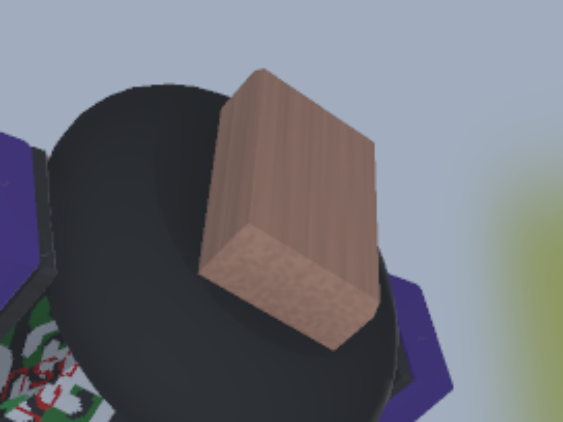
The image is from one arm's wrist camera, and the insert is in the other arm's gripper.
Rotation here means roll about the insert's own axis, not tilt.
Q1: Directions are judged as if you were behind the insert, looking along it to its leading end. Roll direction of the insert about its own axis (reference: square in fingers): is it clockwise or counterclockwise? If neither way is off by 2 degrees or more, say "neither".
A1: Counterclockwise
